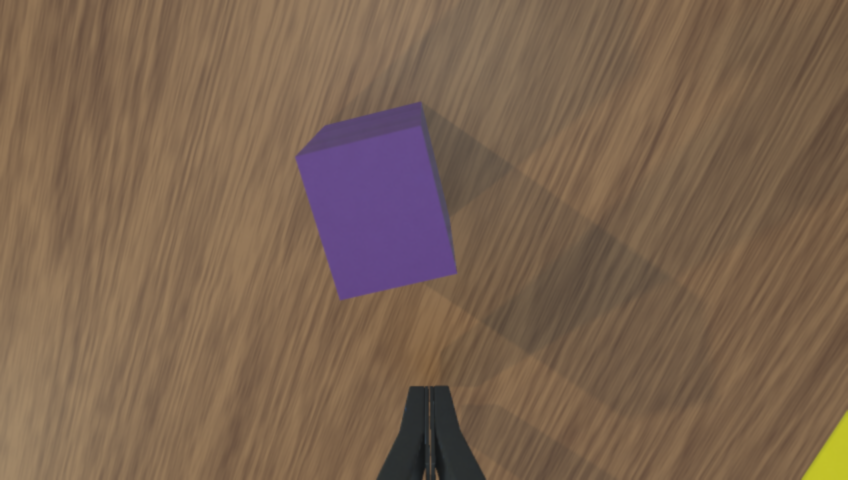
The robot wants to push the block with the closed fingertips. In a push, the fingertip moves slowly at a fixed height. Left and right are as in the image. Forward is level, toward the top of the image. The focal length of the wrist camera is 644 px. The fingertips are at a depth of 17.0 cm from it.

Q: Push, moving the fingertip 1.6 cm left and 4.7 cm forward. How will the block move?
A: It slides, and turns clockwise by about 15° (seen from above).
